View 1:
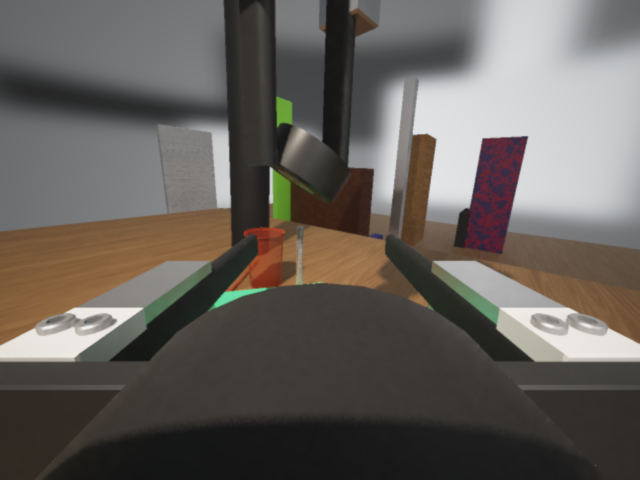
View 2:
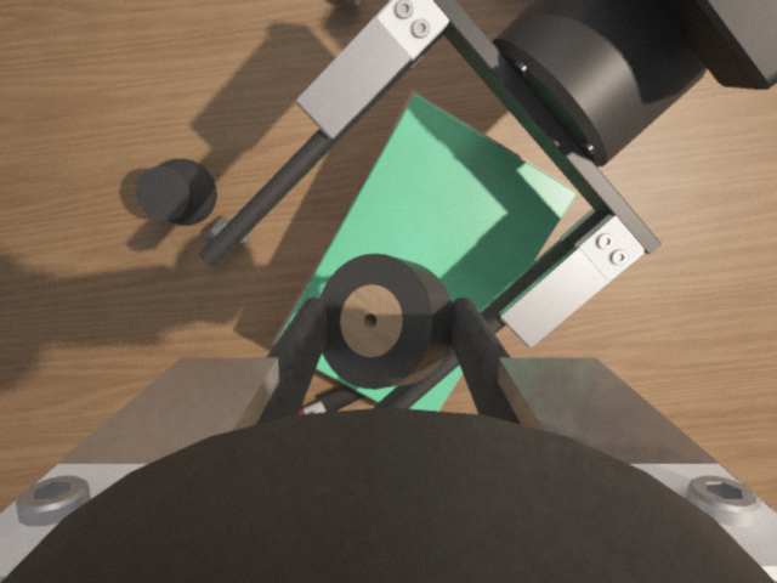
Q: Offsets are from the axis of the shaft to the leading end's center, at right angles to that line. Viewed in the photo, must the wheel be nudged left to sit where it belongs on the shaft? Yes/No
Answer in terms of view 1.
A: No
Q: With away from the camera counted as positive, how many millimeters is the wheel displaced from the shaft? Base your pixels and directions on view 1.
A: 2.0 mm
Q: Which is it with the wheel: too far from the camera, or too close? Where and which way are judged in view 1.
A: Too far from the camera, 2.0 mm.
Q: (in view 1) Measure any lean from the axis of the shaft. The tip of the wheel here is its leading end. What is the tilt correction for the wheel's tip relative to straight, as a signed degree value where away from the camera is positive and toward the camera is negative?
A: +9°
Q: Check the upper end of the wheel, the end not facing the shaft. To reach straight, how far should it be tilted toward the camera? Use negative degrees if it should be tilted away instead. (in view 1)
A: 9°
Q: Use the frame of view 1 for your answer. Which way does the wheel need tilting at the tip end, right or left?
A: Right
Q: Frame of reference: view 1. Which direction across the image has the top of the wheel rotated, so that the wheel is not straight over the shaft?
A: Right
